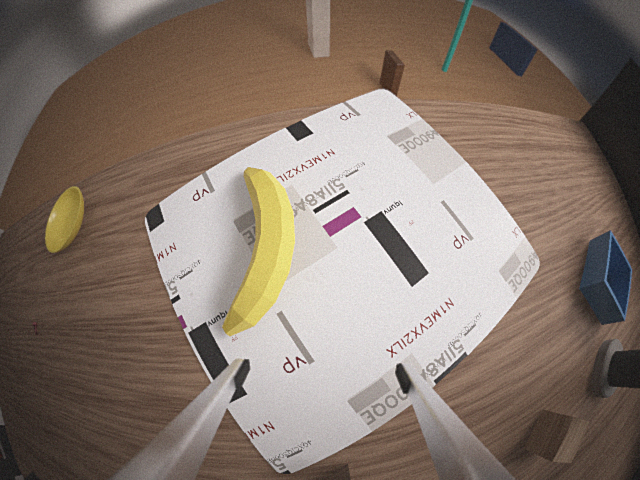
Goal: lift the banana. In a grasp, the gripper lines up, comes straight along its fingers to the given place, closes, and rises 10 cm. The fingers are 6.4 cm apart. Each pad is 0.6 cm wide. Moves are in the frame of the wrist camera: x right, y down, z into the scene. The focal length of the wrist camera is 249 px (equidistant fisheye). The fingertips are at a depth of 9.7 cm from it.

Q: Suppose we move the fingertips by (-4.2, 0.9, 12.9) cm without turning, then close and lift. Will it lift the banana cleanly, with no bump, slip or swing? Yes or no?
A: No
